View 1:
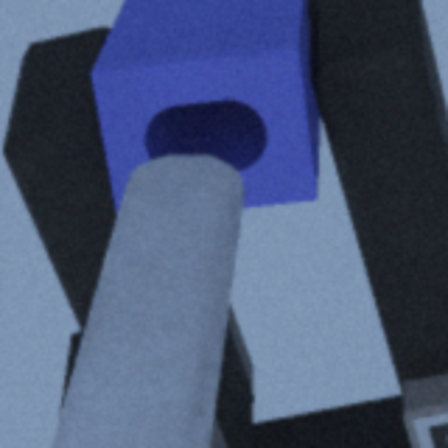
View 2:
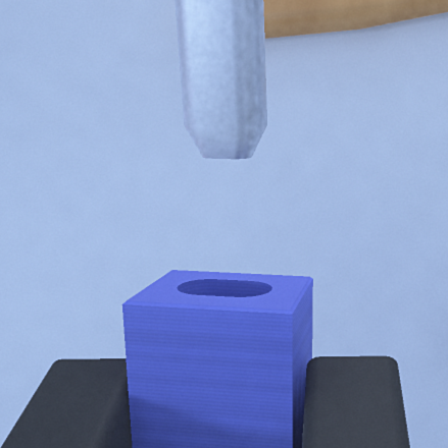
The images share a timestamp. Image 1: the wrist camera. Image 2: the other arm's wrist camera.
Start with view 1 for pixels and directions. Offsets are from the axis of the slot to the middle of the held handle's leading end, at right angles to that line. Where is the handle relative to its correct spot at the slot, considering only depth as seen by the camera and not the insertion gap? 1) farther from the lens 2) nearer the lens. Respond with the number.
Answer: 2
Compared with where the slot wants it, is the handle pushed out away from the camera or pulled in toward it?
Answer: Pulled in
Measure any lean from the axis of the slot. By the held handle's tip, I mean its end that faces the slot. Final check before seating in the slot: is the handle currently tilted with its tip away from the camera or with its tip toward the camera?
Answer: It is tilted with its tip 3° toward the camera.
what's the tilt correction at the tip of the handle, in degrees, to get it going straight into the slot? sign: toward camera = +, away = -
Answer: -3°
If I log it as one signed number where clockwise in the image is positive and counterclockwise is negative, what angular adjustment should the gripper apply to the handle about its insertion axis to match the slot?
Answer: -6°
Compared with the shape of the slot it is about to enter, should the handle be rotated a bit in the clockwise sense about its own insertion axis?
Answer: No
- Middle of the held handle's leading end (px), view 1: [189, 172]
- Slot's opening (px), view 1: [205, 139]
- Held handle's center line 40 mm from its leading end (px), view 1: [142, 394]
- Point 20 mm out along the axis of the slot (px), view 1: [189, 210]
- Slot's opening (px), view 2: [224, 287]
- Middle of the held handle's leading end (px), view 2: [227, 156]
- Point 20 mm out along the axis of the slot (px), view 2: [220, 129]
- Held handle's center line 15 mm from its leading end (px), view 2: [220, 30]
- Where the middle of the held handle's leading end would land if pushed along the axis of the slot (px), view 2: [230, 282]
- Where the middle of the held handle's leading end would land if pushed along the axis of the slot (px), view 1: [203, 116]
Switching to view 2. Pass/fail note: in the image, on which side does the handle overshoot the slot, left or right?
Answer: Right
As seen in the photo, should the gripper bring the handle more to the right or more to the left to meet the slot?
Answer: It should bring it more to the left.
